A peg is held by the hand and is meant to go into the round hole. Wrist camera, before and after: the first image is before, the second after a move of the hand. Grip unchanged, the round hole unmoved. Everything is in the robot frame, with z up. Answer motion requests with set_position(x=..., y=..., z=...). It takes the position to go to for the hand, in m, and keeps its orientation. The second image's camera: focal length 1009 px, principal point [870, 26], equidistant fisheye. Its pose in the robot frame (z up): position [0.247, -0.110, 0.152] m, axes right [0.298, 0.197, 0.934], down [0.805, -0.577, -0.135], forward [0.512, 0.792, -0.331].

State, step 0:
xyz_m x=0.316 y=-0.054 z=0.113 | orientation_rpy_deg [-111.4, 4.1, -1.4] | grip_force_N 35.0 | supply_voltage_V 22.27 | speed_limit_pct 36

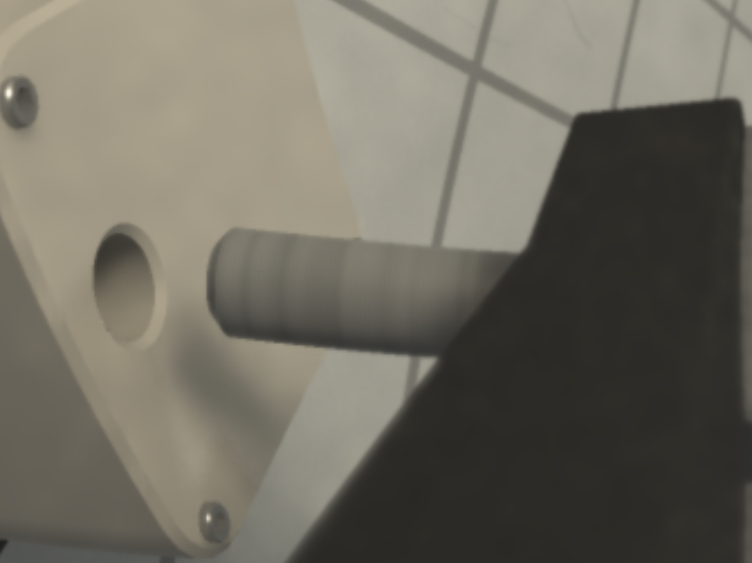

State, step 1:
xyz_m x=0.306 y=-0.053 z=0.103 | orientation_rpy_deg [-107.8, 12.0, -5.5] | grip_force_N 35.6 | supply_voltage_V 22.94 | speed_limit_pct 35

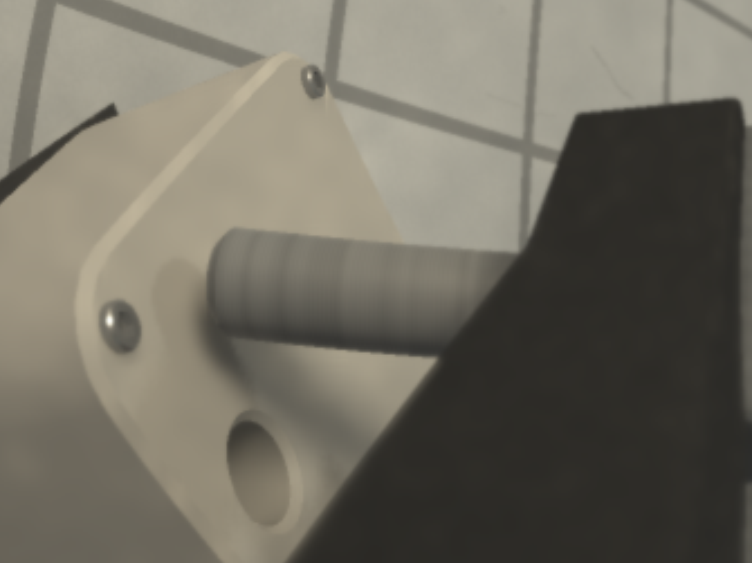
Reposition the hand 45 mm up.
set_position(x=0.306, y=-0.053, z=0.148)

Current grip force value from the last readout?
35.6 N
